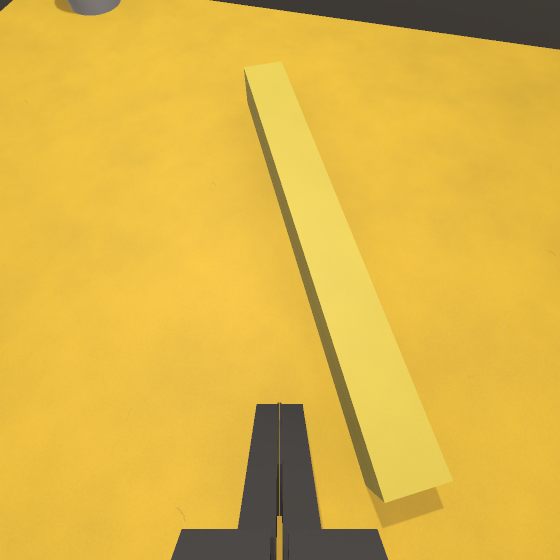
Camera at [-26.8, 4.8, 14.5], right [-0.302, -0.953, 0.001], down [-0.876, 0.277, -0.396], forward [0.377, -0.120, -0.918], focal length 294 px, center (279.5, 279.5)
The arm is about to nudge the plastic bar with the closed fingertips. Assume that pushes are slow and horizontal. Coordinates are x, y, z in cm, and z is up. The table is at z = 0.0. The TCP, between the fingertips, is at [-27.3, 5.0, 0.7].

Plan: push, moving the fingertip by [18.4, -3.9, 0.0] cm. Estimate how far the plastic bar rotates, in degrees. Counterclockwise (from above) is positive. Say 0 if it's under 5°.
0
